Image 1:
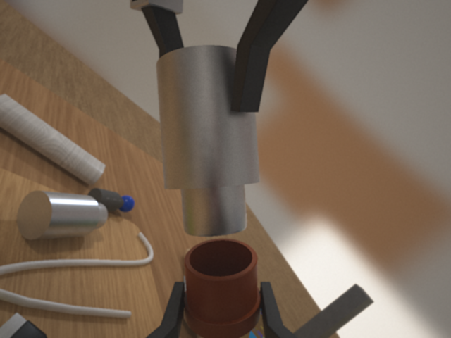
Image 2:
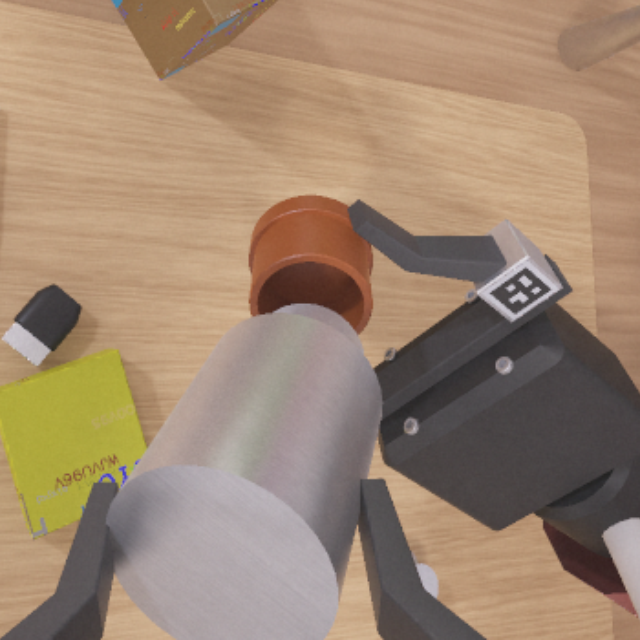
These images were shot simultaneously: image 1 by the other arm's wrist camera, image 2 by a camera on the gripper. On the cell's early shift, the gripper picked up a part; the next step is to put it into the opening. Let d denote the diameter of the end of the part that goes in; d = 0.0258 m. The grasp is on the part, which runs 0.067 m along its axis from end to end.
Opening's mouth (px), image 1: (220, 256)
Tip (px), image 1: (215, 229)
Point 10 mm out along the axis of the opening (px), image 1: (220, 235)
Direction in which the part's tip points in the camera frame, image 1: [0.07, 1.00, 0.00]
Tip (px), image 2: (310, 350)
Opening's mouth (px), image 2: (310, 305)
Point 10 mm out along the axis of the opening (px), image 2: (310, 331)
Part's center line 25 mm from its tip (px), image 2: (284, 411)
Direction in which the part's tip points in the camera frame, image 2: [0.31, -0.33, 0.89]
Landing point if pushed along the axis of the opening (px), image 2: (310, 313)
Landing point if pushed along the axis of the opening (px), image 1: (216, 258)
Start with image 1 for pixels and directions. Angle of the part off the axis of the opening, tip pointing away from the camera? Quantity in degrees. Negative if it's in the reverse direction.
-16
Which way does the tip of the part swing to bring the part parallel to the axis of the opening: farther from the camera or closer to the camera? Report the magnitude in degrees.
16° farther
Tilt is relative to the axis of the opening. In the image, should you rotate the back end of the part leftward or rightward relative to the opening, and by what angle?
Rightward, 2°
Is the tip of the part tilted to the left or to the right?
The tip is tilted to the right.
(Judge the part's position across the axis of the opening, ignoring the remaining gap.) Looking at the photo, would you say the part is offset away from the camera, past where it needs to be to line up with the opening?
No
